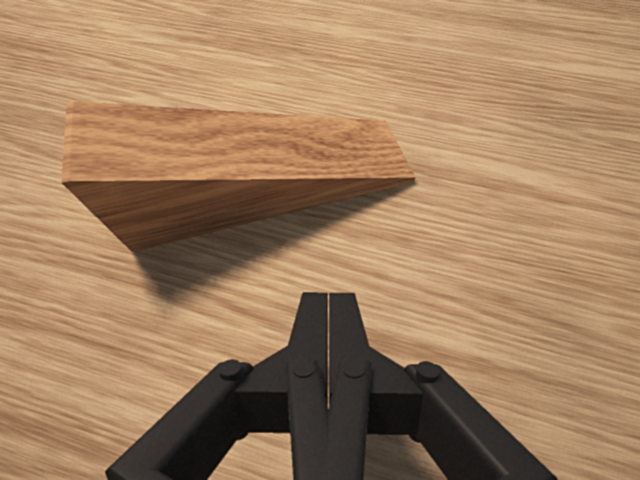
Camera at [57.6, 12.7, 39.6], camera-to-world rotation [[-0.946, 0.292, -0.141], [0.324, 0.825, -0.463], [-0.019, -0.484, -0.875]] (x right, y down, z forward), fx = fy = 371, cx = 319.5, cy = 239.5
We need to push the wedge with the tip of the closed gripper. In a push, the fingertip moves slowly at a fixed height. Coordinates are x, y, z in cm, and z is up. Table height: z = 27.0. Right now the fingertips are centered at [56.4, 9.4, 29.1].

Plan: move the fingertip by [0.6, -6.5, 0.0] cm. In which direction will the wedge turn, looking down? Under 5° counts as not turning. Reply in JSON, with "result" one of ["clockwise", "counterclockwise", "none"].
{"result": "counterclockwise"}

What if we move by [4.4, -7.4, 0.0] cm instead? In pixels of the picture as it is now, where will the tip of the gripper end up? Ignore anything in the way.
[148, 166]

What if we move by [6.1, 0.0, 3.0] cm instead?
[43, 357]
